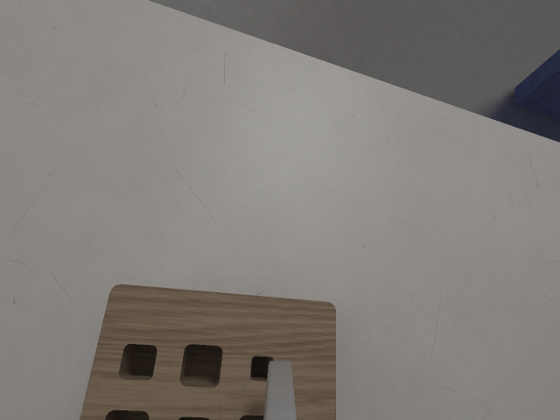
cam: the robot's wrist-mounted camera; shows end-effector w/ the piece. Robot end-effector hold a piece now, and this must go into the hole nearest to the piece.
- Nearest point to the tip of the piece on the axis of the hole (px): (269, 372)

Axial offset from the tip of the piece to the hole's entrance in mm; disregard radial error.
Unclear when looking along the axis: probably 8 to 24 mm. A side view would settle it.

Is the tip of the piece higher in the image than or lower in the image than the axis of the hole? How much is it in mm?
0.1 mm lower
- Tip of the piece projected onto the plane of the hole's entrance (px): (271, 369)
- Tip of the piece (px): (280, 372)
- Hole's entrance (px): (262, 368)
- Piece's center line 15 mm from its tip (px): (280, 393)

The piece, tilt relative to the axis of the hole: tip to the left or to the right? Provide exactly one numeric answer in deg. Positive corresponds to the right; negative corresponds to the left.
9

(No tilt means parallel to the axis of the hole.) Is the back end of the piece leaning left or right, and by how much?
Left, 9°
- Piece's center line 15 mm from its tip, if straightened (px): (288, 376)

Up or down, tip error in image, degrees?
Up 18°

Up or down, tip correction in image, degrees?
Down 18°
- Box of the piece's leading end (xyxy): [268, 360, 291, 384]
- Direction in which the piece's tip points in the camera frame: [0.00, 0.06, 1.00]
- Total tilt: 20°
